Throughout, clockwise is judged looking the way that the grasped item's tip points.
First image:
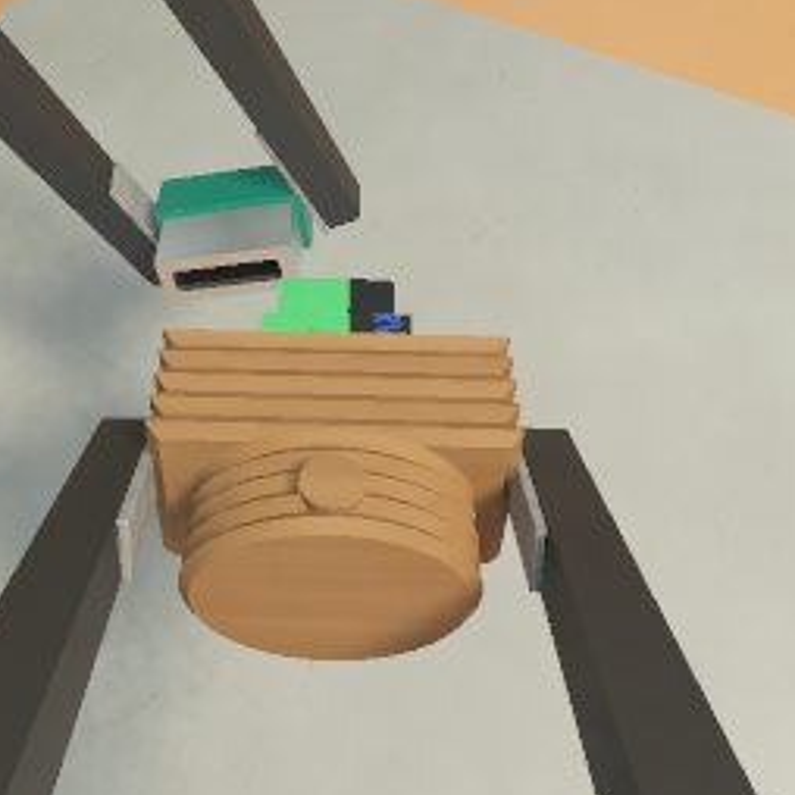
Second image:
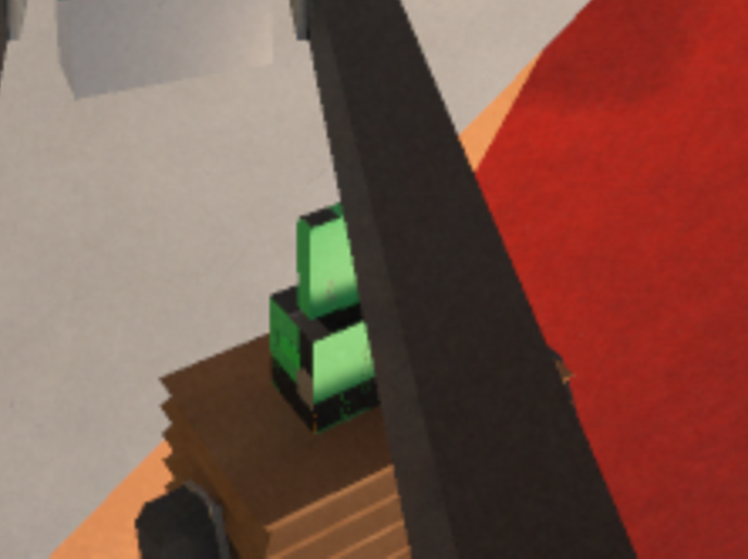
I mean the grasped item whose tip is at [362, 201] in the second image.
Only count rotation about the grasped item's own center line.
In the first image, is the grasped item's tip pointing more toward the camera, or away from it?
Away
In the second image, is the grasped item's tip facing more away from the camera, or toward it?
Toward
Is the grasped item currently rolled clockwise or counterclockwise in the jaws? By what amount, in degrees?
0 degrees
